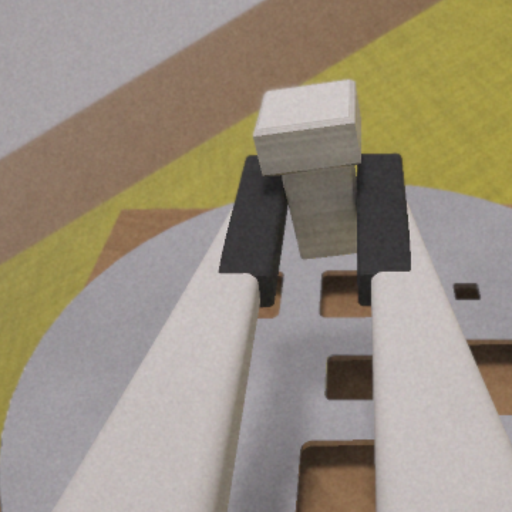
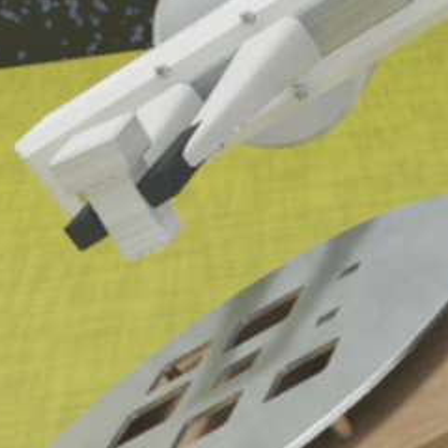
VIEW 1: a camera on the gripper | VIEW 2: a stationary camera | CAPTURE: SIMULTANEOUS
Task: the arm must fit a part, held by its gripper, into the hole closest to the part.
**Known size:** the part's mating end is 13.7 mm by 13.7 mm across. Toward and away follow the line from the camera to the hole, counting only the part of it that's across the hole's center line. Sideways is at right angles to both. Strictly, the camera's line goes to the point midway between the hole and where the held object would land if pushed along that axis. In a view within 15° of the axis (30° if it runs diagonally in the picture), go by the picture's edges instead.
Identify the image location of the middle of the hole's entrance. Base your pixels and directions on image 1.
[355, 376]
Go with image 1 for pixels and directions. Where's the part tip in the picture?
[333, 238]
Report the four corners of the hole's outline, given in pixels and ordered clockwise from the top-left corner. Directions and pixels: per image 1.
[327, 355], [384, 354], [386, 399], [325, 399]
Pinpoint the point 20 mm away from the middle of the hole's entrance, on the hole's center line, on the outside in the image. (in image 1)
[354, 314]
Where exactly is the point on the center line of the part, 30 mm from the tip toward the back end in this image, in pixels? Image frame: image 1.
[308, 115]
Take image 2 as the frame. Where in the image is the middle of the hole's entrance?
[236, 367]
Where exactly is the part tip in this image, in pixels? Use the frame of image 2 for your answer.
[155, 243]
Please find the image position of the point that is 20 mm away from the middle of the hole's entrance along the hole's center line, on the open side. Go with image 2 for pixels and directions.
[192, 310]
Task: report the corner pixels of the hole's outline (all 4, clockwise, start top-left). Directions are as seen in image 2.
[222, 367], [263, 344], [250, 368], [208, 391]
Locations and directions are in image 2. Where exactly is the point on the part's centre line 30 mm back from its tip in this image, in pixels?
[96, 145]
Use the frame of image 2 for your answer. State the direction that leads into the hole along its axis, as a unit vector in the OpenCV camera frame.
[0.52, 0.78, 0.35]
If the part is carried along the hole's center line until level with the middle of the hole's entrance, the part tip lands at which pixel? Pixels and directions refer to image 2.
[247, 363]
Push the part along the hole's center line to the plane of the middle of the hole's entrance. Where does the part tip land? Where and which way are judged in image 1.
[338, 372]
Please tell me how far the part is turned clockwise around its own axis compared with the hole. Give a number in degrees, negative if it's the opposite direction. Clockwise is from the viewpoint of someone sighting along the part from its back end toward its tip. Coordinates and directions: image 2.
0
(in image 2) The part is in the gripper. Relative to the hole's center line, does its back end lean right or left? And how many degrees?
Right, 6°
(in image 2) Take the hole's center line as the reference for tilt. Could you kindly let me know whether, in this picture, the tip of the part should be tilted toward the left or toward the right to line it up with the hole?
The tip should be tilted toward the right.
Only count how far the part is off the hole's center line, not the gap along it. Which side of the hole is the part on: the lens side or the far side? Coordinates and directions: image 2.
the lens side
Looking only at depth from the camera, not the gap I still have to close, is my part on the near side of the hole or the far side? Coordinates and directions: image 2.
It's on the near side.
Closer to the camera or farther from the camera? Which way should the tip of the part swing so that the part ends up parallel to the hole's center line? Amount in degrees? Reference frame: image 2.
Closer, 5°
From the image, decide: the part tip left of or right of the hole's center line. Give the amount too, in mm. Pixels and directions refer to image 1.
Left, 4.2 mm
